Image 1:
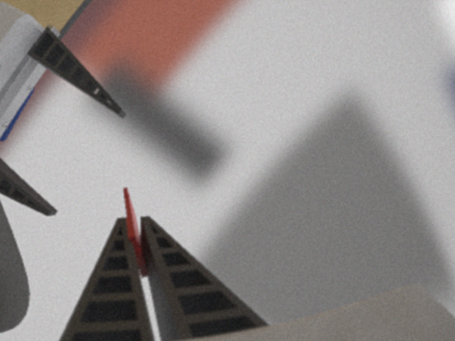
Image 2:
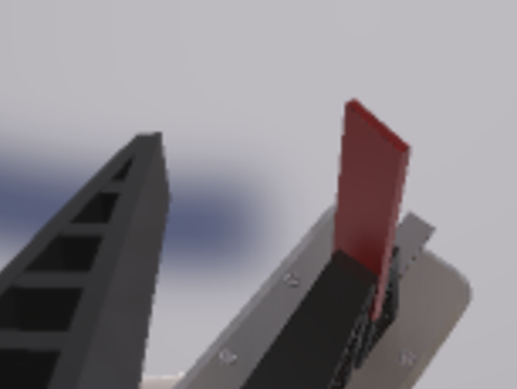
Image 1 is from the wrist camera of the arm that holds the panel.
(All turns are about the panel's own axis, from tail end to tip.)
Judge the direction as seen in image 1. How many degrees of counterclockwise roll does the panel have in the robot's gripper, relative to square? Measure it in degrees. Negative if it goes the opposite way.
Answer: 15
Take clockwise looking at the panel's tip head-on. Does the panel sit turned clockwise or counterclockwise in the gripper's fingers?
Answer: clockwise
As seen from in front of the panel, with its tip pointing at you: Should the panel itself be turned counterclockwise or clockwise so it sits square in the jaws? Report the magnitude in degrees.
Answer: counterclockwise, 15°
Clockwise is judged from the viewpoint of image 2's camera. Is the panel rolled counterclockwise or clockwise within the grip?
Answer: clockwise
